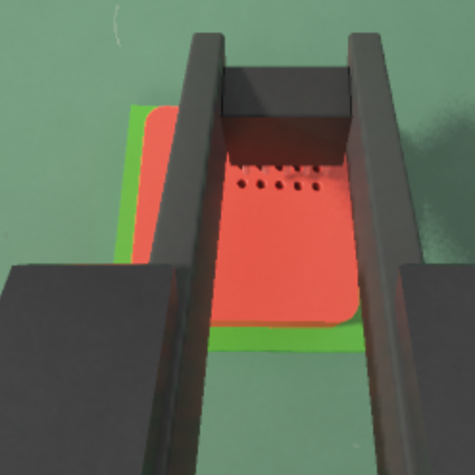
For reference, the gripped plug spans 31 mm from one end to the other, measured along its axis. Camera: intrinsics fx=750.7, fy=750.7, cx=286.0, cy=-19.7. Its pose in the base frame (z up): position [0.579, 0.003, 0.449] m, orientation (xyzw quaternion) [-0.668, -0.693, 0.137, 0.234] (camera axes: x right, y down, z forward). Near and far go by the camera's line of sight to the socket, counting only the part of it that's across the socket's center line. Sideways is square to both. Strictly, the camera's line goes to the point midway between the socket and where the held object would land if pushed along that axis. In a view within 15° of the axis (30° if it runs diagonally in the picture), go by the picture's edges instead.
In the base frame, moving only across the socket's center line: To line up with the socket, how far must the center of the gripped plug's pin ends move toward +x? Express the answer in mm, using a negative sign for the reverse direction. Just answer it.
0.1
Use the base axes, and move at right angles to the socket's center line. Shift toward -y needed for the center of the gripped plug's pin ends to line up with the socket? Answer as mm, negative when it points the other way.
0.0
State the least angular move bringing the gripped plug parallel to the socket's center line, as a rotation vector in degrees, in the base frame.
[-8, 2, 0]
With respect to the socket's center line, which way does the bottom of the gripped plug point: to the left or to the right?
right
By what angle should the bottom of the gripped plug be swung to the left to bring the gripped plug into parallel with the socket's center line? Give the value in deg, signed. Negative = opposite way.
8
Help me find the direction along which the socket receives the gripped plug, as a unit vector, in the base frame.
[0.00, 0.00, -1.00]
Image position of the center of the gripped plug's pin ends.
[286, 161]
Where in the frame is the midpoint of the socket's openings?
[279, 175]
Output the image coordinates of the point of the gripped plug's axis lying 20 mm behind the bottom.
[286, 119]
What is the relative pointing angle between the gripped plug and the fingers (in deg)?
62
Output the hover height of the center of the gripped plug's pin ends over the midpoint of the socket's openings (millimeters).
8.7
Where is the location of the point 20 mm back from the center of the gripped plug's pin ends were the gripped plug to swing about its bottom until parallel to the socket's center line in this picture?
[304, 123]
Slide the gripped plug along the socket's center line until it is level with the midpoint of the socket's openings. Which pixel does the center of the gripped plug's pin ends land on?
[280, 175]
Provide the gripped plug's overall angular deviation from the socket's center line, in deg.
8
